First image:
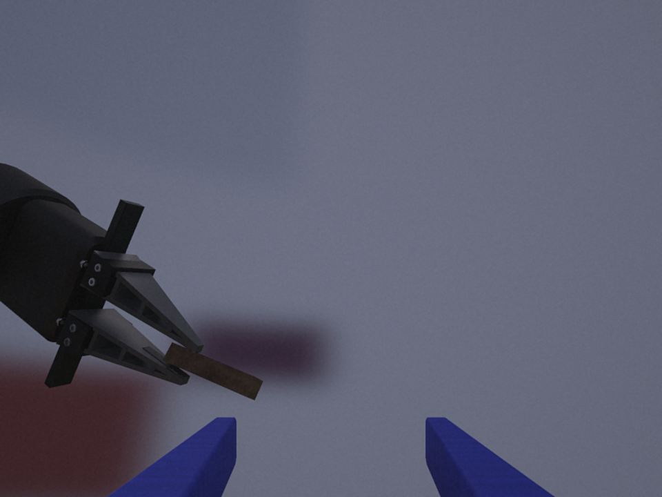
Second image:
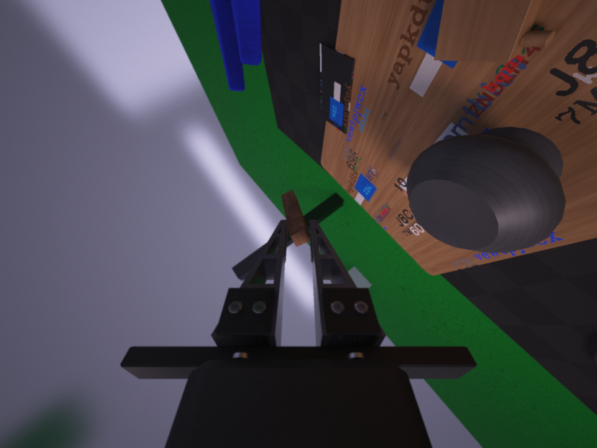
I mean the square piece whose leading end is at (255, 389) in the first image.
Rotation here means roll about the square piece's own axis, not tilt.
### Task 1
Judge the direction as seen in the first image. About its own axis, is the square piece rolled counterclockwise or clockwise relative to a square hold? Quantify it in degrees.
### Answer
clockwise, 23 degrees
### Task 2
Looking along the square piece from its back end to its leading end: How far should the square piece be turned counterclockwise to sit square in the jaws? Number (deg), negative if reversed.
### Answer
-23
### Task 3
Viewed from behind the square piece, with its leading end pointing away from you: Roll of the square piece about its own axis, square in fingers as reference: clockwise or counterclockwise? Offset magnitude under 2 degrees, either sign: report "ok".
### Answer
counterclockwise
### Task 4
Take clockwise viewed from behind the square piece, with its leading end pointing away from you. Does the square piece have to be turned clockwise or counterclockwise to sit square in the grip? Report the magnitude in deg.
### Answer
clockwise, 23 degrees
